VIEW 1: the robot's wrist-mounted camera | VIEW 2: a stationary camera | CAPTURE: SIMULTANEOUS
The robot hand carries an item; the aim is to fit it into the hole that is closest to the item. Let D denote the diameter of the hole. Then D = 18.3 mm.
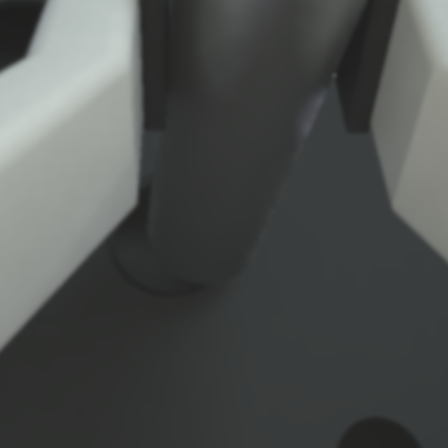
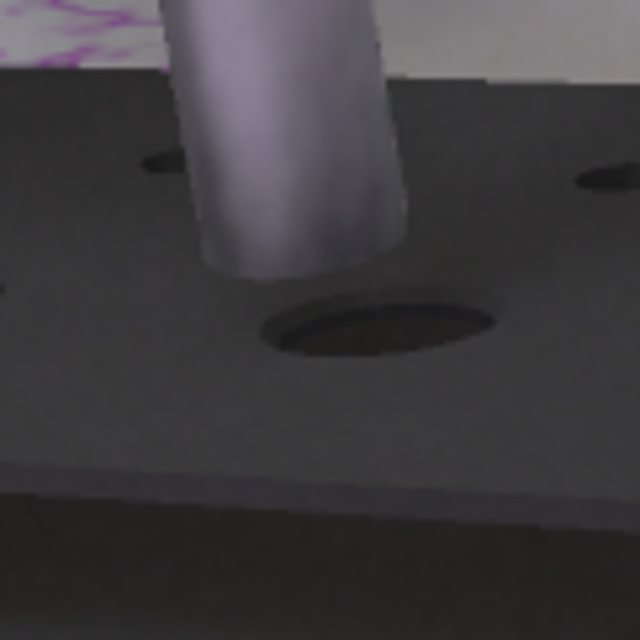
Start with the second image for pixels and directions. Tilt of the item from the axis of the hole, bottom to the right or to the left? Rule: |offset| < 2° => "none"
Right
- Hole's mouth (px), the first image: (170, 231)
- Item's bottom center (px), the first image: (204, 227)
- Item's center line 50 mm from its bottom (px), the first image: (257, 26)
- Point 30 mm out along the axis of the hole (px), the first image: (168, 152)
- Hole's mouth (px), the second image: (383, 320)
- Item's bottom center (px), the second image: (307, 241)
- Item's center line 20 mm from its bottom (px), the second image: (266, 9)
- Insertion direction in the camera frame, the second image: [0.09, 0.92, 0.39]
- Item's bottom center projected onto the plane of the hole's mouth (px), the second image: (316, 327)
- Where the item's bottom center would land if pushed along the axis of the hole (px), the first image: (203, 242)
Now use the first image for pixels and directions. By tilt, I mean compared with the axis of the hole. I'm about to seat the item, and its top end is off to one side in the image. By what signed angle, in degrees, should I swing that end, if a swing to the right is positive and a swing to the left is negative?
-4°
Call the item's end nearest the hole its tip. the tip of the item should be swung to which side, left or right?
right
